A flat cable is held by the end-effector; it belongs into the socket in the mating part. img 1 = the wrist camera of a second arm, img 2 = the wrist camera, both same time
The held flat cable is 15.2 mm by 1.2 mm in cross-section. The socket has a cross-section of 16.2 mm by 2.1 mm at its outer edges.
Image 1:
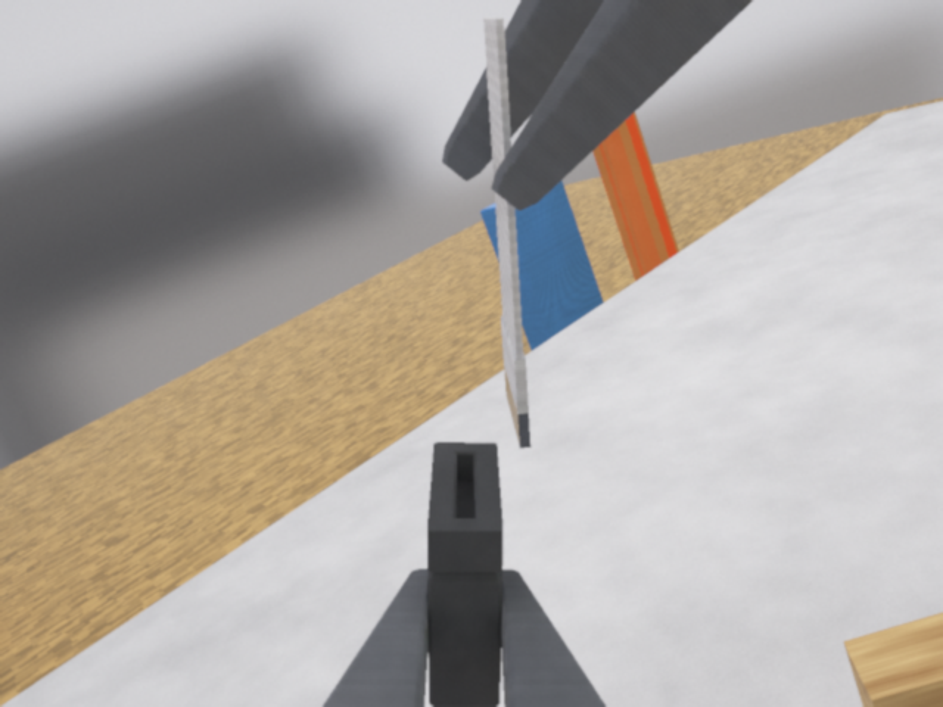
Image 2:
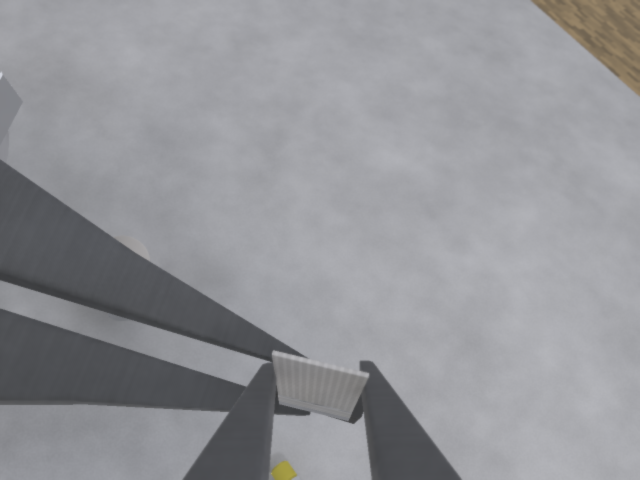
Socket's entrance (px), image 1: (465, 482)
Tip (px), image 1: (517, 419)
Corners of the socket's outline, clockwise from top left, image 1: (456, 452), (474, 452), (475, 517), (455, 516)
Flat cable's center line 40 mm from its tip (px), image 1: (494, 51)
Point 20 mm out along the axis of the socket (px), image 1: (465, 318)
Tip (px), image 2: (314, 409)
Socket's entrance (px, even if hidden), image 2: (319, 386)
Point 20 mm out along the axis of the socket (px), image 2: (321, 374)
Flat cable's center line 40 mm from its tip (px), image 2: (319, 368)
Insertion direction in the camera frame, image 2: [-0.01, 0.33, 0.94]
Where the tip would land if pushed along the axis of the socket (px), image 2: (314, 412)
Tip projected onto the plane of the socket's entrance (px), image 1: (516, 481)
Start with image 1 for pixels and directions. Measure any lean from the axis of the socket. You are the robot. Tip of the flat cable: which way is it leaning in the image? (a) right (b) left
a
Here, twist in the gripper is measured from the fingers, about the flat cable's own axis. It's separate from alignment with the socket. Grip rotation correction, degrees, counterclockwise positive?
+14°
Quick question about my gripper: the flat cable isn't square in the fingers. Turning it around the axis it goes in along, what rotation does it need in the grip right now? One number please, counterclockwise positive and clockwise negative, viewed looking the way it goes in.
14°
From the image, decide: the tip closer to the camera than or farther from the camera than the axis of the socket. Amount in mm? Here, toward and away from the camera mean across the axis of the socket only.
Farther, 0.6 mm
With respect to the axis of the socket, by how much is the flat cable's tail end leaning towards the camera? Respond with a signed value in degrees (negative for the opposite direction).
1
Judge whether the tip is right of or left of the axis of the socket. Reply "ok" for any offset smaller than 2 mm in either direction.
Right
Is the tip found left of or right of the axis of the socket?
Right
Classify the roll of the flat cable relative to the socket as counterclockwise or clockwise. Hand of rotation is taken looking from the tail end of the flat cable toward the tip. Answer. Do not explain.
Counterclockwise
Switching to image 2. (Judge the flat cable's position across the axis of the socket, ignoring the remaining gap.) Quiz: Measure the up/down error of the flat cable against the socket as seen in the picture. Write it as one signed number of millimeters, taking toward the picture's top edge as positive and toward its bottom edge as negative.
-5.8 mm
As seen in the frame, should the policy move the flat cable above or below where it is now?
Above
